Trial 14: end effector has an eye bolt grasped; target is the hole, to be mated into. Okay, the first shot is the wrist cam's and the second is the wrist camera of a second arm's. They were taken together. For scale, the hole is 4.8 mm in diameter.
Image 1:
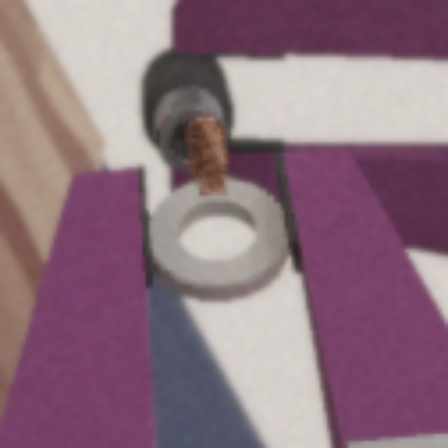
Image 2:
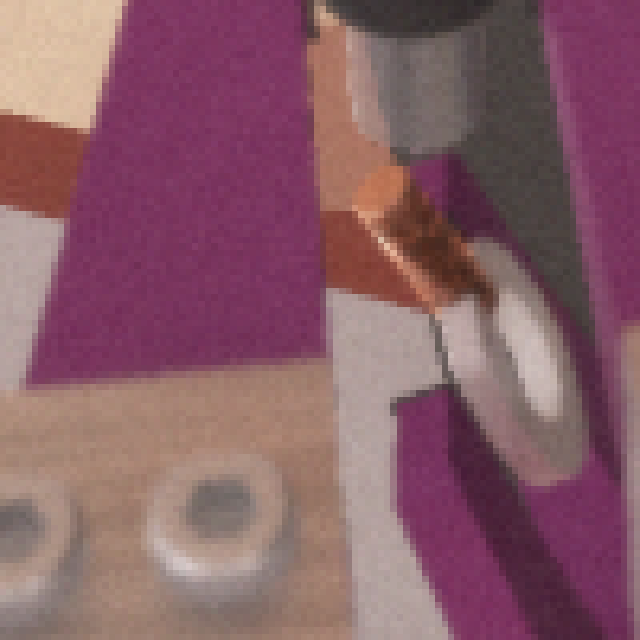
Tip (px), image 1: (204, 129)
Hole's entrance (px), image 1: (192, 141)
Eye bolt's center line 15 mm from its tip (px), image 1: (217, 234)
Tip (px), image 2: (380, 189)
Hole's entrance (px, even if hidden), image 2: (420, 110)
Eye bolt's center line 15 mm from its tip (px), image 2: (508, 357)
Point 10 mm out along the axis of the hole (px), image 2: (430, 243)
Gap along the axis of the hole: 0.0045 m
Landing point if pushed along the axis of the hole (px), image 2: (375, 128)
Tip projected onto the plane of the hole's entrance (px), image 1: (202, 117)
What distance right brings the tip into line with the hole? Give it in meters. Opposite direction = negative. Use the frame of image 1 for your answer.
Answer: -0.0016
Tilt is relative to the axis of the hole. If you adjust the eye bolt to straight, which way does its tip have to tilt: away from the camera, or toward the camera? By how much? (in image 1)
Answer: Away from the camera, 27 degrees
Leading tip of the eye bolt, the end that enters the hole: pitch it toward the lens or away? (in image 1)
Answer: Away
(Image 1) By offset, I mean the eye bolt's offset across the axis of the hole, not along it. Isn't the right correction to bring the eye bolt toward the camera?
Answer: No
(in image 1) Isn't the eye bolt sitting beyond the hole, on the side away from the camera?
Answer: No
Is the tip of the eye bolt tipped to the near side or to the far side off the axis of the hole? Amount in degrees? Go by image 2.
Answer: 2 degrees to the far side
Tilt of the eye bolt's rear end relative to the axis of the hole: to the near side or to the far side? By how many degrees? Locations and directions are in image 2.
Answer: 2 degrees to the near side
